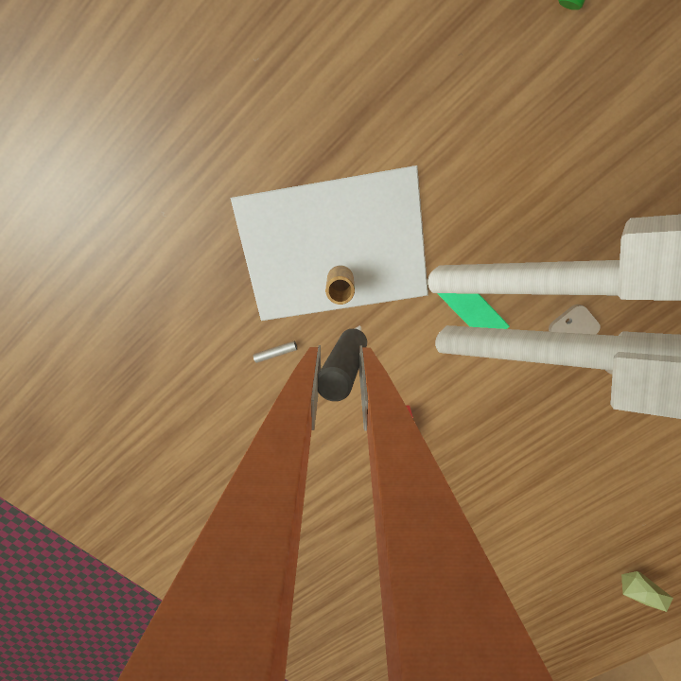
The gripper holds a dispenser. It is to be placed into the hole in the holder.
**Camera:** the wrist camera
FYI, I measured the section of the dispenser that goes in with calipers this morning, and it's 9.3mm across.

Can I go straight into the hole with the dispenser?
Not yet. Tilt the dispenser's tail end 9° right and 6° away from the camera, pivoting on its tip. Shift the dispenser 8.8 mm left and 6.1 mm towards the camera. Then slide it straight in.
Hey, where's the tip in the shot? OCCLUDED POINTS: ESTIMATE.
(359, 327)
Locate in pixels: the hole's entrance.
(340, 290)
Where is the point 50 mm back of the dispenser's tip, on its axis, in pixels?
(342, 365)
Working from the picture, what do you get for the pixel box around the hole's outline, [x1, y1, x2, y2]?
[328, 279, 351, 301]
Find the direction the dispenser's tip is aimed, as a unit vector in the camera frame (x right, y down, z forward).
[0.16, -0.29, 0.94]
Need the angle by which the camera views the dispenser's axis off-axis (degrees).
17°
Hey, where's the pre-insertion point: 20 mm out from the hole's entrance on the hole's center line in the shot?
(339, 302)
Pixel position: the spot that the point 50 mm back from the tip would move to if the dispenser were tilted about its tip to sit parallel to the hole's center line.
(365, 380)
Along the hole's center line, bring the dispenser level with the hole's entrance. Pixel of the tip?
(356, 300)
